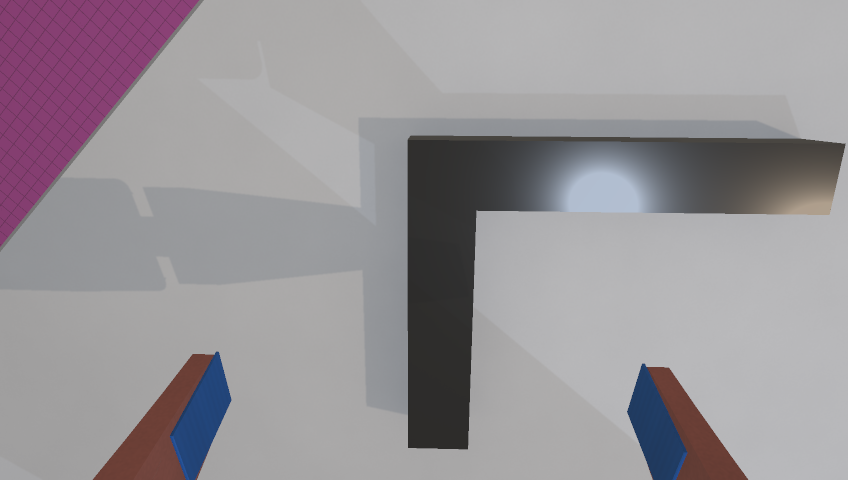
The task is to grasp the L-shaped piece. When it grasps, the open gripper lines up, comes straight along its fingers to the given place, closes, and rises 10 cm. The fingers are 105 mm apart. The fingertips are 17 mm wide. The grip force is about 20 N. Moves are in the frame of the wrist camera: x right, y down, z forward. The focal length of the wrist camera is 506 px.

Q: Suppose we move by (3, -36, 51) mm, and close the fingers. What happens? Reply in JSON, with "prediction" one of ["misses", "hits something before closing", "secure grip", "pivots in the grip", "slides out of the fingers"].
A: {"prediction": "secure grip"}

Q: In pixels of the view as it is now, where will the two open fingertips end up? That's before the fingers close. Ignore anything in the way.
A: (289, 237) and (582, 244)

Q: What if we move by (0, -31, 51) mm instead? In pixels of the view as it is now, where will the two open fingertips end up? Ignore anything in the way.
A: (280, 251) and (574, 258)
